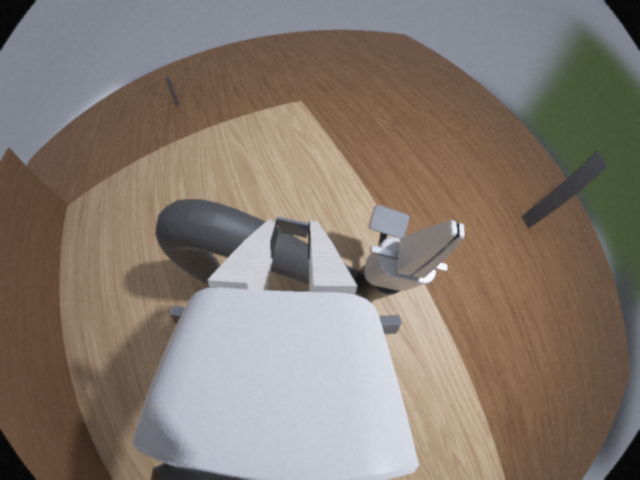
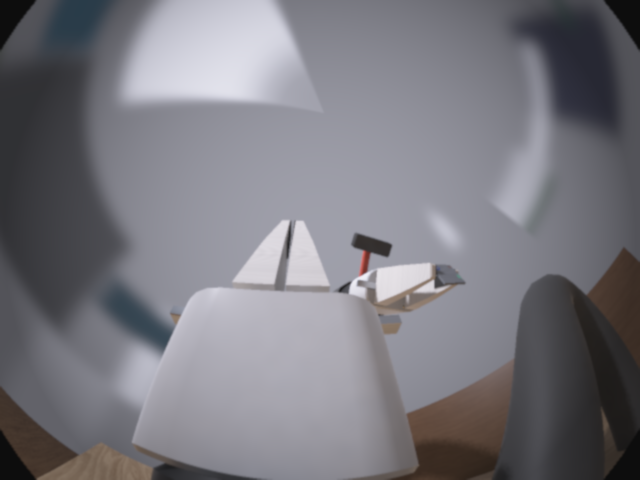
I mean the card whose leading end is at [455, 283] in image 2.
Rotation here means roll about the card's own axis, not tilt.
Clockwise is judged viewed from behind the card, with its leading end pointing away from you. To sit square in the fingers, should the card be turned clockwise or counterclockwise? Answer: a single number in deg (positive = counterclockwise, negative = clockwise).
+11
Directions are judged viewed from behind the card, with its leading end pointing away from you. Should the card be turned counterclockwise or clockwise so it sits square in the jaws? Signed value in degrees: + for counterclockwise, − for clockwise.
+11
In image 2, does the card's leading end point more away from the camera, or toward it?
toward
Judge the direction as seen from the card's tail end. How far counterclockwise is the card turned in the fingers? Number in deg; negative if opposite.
-11
